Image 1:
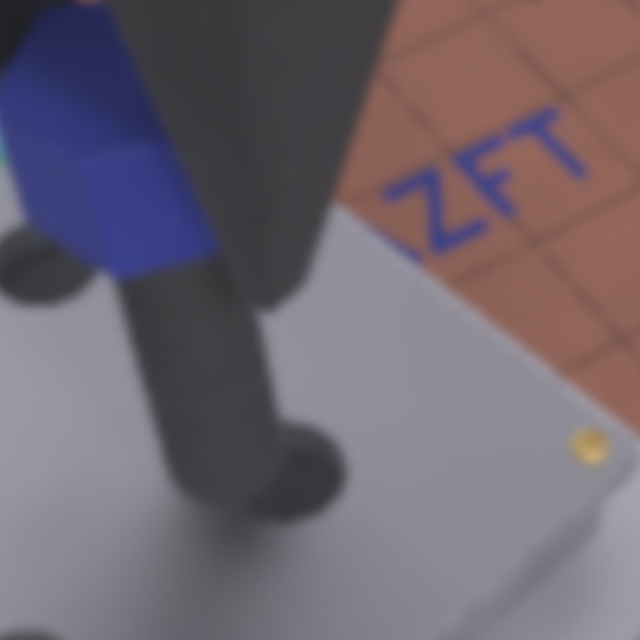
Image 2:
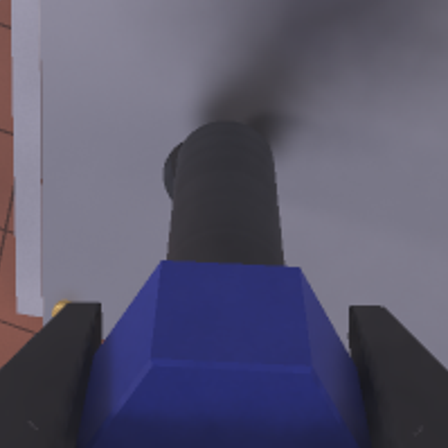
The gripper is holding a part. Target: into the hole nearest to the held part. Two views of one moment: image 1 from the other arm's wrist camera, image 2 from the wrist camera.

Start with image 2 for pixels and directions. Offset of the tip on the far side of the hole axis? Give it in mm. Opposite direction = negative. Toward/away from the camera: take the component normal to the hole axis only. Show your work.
Image 2: tip at (225, 160), hole at (208, 179)
Image 1: tip at (228, 465), hole at (286, 471)
Let g be the gap along the axis, d the offset away from image 2's camera, and s the offset to the right in image 2
s ≈ 1.6 mm
In image 2 it looks -4.3 mm out along the axis: 0.51 g + 0.86 d - 0.01 s = -4.3
In image 1 it looks -8.2 mm across the axis (right is positive): 0.89 d - 0.45 s = -8.2
Solving: g = 5.8 mm, d = -8.4 mm
Final answer: -8.4
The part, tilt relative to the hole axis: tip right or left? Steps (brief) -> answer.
Tip at (225, 160)
50 mm back along its center line: (225, 346)
If it were straight, that would be at (161, 340)
The difference has a component of 61.8 px right
At about 7.74 px/mm, that's 61.8 / 7.74 = 8.0 mm
Its tail end leans asin(8.0 / 50) = 9° that way, so its tip points left
Final answer: left
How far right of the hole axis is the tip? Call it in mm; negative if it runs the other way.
1.6
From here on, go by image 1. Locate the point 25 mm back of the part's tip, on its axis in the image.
(198, 344)
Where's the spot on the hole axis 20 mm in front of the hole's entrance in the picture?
(283, 391)
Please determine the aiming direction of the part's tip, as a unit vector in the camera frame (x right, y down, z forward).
[0.12, 0.62, 0.77]
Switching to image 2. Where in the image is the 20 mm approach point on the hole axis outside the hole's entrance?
(187, 237)
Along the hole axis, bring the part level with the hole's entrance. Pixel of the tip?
(230, 145)
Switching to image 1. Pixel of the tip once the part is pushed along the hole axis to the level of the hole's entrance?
(229, 486)
